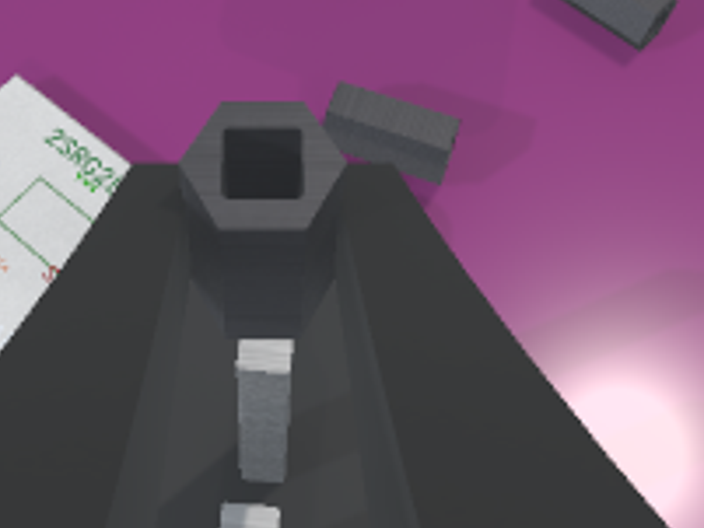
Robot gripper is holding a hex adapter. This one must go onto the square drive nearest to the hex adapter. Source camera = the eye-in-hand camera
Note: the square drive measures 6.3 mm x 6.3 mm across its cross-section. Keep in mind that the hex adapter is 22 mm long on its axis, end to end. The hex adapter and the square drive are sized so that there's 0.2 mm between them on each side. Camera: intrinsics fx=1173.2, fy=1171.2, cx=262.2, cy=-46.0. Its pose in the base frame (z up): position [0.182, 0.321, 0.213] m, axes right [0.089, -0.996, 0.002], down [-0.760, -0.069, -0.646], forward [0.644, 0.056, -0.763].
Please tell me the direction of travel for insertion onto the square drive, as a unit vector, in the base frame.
[0.00, 0.00, -1.00]
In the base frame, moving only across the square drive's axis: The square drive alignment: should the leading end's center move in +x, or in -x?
+x
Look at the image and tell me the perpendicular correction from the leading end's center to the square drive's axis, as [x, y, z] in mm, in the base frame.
[5.9, 0.1, 0.0]
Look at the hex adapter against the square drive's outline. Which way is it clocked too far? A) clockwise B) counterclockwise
B
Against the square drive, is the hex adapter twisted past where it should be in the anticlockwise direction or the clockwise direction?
anticlockwise
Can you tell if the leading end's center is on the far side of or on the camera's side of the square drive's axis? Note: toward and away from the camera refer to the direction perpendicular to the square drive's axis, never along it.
camera's side
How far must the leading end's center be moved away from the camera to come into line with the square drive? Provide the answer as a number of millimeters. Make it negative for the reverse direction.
5.9
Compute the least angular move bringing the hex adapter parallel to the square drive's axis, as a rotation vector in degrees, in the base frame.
[0, 0, 0]
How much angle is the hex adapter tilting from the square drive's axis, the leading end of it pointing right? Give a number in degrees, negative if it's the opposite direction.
0
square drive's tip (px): (265, 345)
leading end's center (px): (262, 280)
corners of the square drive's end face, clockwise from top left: (241, 317), (293, 321), (289, 373), (236, 368)
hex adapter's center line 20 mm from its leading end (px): (262, 177)
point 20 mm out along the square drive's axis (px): (266, 271)
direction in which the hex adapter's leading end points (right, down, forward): [0.00, 0.65, 0.76]
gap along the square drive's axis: 30.6 mm
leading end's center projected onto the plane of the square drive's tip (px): (262, 394)
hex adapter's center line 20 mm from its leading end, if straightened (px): (263, 176)
